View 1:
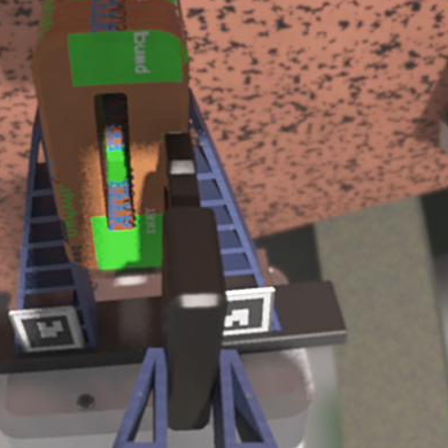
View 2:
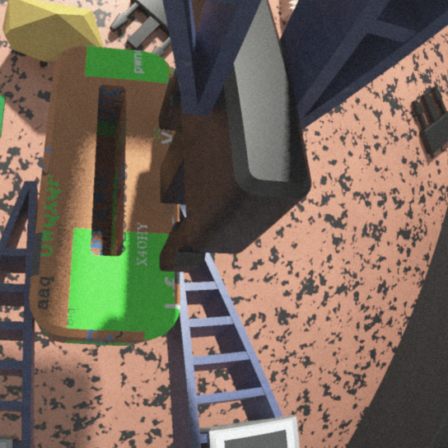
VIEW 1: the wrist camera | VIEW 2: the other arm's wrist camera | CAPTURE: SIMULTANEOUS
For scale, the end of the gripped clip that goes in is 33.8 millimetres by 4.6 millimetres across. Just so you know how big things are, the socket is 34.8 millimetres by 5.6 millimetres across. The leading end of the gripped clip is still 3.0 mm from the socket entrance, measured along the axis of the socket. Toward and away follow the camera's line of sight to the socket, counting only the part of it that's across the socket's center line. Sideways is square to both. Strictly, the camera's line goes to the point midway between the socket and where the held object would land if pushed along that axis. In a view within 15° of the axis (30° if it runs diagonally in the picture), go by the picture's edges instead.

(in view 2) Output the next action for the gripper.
Tilt the gripped clip's tail end 3° toward the camera, pivoting on its leading end. Move the gripped clip 11.9 mm left and 1.2 mm away from the camera. Then slide it straight in.

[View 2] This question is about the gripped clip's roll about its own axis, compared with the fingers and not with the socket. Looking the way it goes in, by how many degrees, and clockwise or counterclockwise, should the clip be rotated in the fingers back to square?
It should be rotated 3° clockwise back to square.

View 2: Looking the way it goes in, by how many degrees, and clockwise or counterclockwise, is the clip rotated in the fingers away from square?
It's rotated 3° counterclockwise away from square.
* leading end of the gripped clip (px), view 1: [176, 197]
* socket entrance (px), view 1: [116, 168]
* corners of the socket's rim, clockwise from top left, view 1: [92, 94], [127, 92], [135, 230], [107, 231]
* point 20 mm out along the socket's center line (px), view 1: [116, 254]
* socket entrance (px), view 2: [110, 163]
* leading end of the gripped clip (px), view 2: [172, 187]
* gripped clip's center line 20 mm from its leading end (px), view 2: [205, 124]
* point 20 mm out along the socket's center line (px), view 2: [125, 103]
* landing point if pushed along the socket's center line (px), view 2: [168, 193]
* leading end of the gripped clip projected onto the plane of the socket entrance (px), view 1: [175, 186]

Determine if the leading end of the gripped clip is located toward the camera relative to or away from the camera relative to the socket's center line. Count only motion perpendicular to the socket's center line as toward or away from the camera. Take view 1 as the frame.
away

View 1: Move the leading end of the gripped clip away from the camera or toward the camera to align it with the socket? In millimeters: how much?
5.3 mm toward

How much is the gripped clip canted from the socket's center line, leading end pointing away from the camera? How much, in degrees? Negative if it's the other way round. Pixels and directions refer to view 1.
3
